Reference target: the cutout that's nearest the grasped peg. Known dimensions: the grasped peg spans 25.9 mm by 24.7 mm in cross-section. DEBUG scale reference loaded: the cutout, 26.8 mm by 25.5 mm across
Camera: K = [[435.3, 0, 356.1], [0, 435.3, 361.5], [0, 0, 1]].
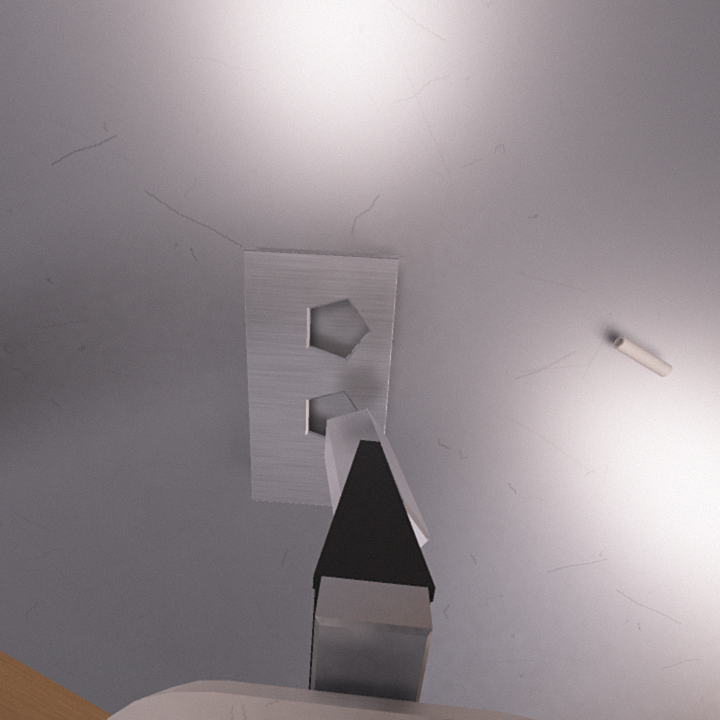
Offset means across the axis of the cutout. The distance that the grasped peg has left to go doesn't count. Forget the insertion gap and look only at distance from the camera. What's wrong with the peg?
Too close to the camera.
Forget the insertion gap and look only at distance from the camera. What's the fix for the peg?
Move it away from the camera.
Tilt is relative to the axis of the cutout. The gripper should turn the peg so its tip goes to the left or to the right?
So the tip goes to the right.
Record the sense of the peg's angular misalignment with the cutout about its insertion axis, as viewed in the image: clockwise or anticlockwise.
clockwise
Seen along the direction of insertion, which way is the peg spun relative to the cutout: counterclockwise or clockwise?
It's spun clockwise.
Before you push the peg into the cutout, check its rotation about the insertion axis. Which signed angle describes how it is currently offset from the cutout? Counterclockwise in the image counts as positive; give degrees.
-1.8°
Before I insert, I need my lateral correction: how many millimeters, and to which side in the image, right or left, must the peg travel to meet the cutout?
9.8 mm, left
